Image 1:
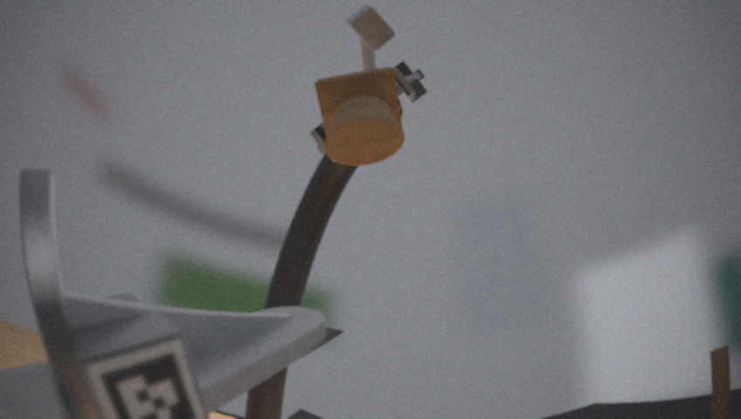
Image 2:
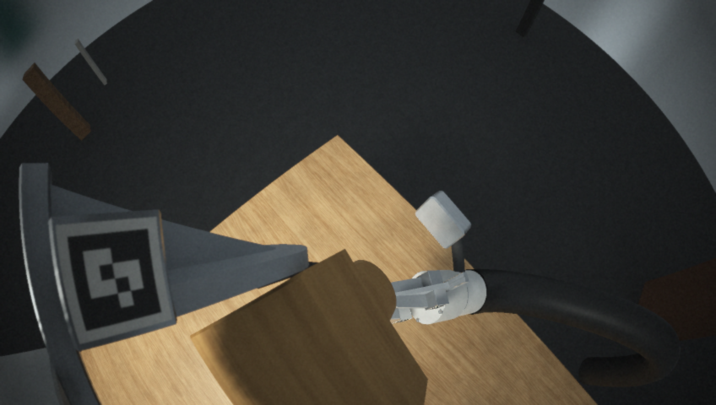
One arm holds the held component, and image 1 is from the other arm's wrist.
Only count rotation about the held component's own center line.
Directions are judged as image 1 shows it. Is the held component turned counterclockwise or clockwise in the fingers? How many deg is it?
clockwise, 28.4 degrees
